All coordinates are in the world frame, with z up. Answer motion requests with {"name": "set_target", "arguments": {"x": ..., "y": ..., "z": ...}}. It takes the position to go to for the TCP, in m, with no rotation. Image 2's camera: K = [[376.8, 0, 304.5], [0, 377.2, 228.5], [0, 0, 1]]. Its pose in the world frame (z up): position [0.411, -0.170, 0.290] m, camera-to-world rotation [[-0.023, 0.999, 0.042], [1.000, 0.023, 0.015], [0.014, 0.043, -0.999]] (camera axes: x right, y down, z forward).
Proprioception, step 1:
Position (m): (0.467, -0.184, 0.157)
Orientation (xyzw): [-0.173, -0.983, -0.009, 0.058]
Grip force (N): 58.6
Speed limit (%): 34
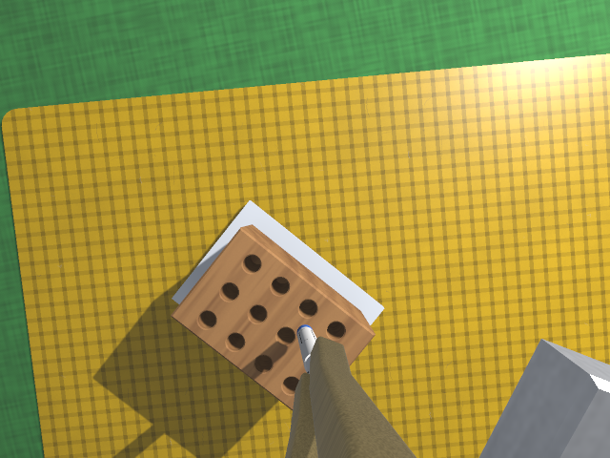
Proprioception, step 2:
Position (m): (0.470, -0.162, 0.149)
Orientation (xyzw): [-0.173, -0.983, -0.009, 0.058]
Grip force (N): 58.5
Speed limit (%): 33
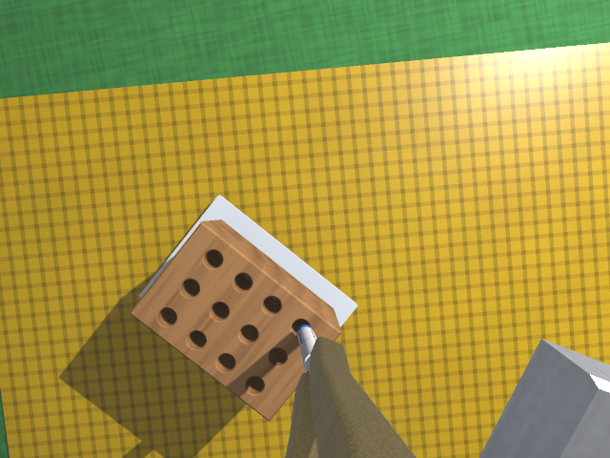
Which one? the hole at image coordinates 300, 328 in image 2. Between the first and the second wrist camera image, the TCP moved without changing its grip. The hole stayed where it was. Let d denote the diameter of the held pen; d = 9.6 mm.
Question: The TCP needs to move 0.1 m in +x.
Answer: {"name": "set_target", "arguments": {"x": 0.570, "y": -0.162, "z": 0.149}}
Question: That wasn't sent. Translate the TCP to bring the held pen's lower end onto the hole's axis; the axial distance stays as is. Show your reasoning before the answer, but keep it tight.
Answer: Now at (0.470, -0.162, 0.149)
Move by (-0.001, -0.002, 0.000)
x: 0.470 - 0.001 = 0.469
y: -0.162 - 0.002 = -0.164
z: 0.149 + 0.000 = 0.149
=> {"name": "set_target", "arguments": {"x": 0.469, "y": -0.164, "z": 0.149}}
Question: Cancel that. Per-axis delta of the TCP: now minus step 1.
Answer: (0.003, 0.022, -0.008)
